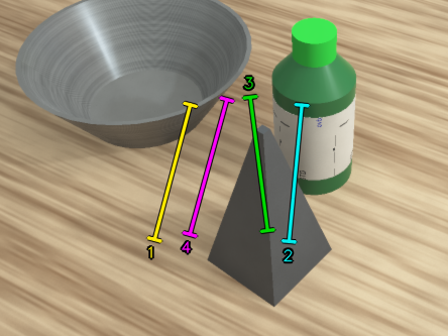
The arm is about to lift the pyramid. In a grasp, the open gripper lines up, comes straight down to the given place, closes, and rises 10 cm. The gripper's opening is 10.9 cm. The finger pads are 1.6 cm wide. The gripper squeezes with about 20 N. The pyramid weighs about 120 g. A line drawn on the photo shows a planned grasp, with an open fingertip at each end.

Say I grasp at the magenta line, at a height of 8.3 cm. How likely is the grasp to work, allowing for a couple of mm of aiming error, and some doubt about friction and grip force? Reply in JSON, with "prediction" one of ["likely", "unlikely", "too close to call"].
{"prediction": "unlikely"}
